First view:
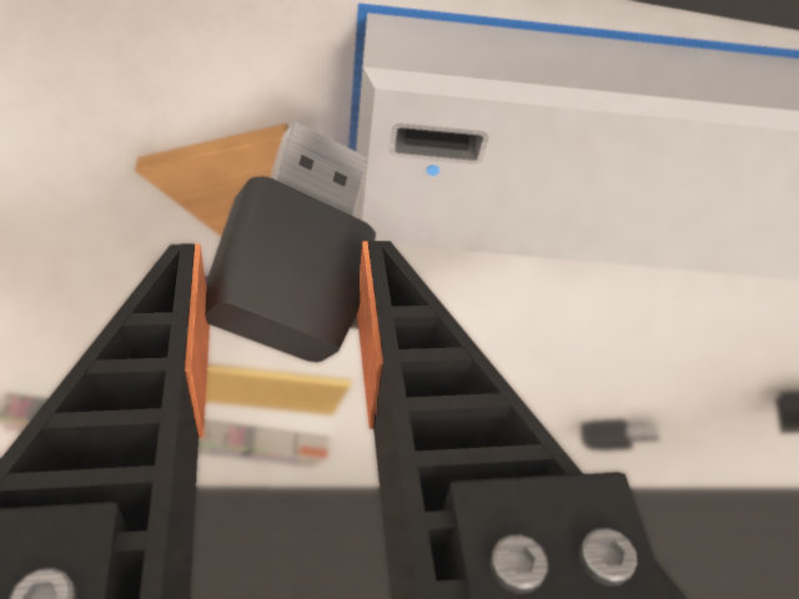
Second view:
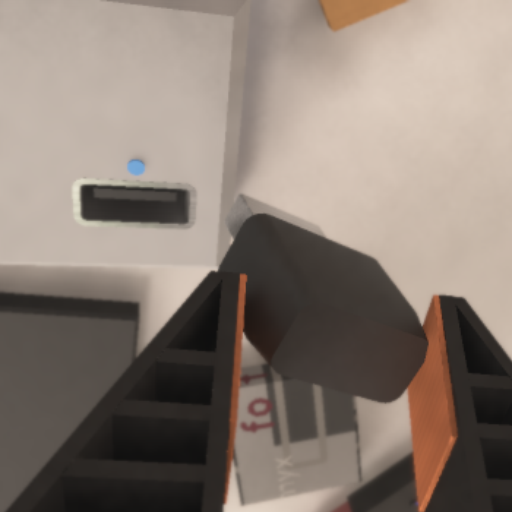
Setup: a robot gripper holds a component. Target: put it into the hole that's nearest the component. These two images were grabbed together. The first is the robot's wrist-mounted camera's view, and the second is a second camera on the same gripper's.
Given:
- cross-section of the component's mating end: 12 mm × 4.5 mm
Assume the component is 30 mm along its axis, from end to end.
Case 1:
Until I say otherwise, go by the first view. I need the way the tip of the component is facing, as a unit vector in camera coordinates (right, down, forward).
[0.19, -0.88, 0.44]
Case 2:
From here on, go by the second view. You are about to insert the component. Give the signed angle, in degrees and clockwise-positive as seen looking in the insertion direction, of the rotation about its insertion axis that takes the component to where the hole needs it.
-24.8°
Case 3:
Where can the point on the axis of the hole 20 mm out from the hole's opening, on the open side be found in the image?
(139, 307)
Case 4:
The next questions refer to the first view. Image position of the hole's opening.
(438, 144)
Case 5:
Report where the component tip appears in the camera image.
(326, 146)
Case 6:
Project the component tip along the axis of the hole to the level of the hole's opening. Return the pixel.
(327, 132)
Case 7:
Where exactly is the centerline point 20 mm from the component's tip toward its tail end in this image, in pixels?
(291, 264)
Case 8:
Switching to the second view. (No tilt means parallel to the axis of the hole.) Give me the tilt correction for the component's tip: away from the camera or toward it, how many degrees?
Toward the camera, 6.5°
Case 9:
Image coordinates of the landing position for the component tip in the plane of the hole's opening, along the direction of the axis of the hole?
(269, 211)
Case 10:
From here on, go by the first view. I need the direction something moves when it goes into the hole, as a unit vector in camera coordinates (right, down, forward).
[0.04, -0.83, 0.56]
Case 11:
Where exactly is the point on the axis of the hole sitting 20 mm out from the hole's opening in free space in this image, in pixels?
(438, 251)
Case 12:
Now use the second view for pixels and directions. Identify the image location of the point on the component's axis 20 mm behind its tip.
(322, 304)
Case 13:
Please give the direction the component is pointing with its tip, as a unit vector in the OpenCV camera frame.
[-0.43, -0.55, 0.71]
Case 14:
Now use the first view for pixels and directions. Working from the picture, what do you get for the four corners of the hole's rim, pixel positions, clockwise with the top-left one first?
(397, 126), (484, 135), (477, 160), (393, 152)
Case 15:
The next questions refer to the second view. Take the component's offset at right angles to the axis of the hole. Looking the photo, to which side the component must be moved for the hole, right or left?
Left
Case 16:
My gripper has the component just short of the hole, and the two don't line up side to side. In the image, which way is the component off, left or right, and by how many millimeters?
Right, 16.2 mm
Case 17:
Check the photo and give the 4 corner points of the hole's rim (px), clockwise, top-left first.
(79, 183), (190, 189), (188, 224), (80, 220)
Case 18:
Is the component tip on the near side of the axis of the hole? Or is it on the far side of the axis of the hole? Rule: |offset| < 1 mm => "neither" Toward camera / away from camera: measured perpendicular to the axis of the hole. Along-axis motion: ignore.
far side
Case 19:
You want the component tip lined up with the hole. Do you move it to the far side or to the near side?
near side
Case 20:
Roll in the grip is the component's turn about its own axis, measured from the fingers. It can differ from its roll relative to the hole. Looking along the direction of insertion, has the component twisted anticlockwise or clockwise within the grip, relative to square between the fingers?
clockwise
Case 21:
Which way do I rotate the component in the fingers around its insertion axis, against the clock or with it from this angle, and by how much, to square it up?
Against the clock, 22.6°
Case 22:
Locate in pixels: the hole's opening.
(136, 204)
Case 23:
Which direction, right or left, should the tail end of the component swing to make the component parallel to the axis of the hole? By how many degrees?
9.2° left
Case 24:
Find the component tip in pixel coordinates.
(272, 223)
